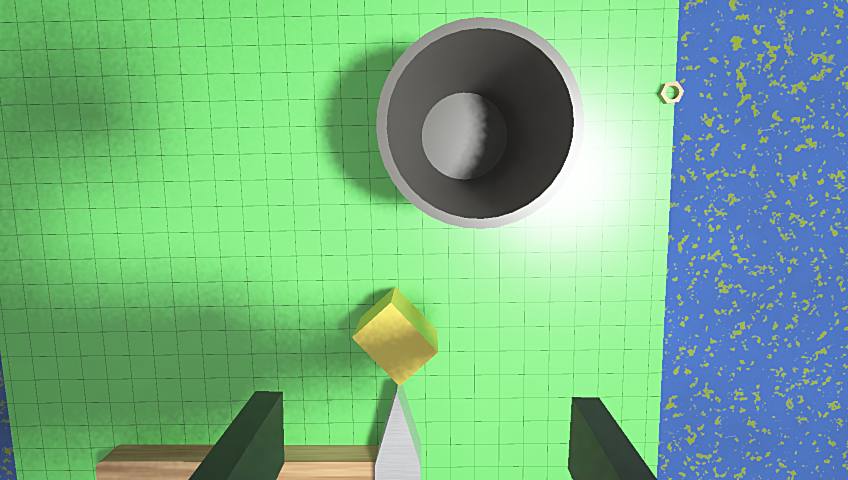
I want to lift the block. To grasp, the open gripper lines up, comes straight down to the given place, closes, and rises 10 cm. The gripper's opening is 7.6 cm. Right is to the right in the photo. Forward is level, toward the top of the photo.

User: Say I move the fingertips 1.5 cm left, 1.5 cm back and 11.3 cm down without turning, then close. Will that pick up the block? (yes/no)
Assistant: yes

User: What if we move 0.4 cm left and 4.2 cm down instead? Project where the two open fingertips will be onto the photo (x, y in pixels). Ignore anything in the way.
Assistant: [304, 366] and [525, 370]

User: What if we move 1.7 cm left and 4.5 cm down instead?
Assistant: [271, 363] and [488, 367]

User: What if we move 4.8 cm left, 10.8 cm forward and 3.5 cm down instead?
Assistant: [146, 36] and [396, 39]

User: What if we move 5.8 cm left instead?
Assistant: [73, 423] and [353, 429]

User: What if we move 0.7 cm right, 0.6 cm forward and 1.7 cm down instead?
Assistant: [322, 377] and [578, 381]

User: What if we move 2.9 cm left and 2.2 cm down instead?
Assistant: [210, 390] and [456, 394]
